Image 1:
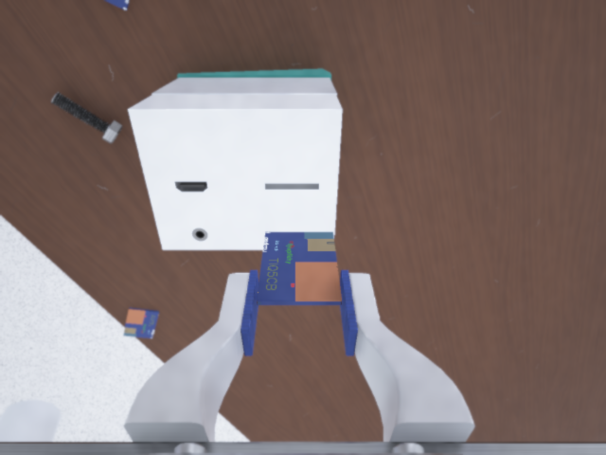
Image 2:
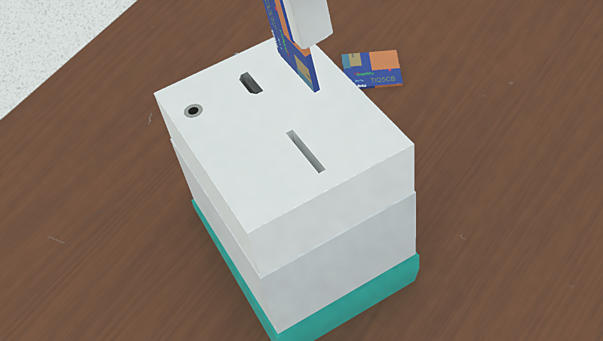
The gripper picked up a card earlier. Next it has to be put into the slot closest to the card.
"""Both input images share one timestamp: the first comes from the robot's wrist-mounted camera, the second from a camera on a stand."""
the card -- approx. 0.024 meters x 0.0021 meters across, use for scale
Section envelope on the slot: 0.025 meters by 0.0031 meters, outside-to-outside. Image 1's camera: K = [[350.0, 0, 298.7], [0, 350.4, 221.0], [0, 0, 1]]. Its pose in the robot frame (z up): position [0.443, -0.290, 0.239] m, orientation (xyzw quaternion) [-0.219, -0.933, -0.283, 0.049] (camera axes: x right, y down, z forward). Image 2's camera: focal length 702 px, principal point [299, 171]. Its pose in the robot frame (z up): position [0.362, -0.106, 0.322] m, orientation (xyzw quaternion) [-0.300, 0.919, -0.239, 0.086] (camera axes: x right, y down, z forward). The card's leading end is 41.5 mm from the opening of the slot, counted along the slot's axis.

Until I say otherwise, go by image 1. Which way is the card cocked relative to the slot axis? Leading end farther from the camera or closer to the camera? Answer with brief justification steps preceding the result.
If it were straight, the card would be seen about 33° from end-on
It's seen about 38° from end-on
Its rear end leans 38 - 33 = 5° farther from the camera, so its leading end points closer to the camera
=> closer
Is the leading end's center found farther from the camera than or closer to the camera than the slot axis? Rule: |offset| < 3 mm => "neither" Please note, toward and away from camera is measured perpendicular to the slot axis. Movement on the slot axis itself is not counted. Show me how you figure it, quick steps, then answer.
Image 1: leading end at [299, 233], slot at [291, 186]
Image 2: leading end at [298, 71], slot at [305, 150]
Let g be the gap along the axis, d the offset away from image 1's camera, and s the offset to the right in image 1
s ≈ 3.2 mm
In image 1 it looks 16.5 mm out along the axis: 0.43 g + 0.9 d - 0.02 s = 16.5
In image 2 it looks 26.0 mm out along the axis: 0.67 g - 0.27 d - 0.69 s = 26.0
Solving: g = 41.5 mm, d = -1.4 mm
=> neither
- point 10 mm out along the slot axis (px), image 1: [291, 196]
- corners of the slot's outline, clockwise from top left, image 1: [264, 183], [319, 183], [319, 189], [264, 189]
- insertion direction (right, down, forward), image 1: [0.00, -0.52, 0.86]
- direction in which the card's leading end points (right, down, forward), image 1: [0.00, -0.59, 0.81]
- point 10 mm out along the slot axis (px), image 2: [302, 132]
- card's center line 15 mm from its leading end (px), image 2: [289, 37]
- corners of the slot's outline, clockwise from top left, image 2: [285, 132], [292, 129], [325, 169], [318, 173]
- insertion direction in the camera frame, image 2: [0.12, 0.64, 0.76]
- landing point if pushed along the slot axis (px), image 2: [312, 154]
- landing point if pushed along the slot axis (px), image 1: [298, 183]
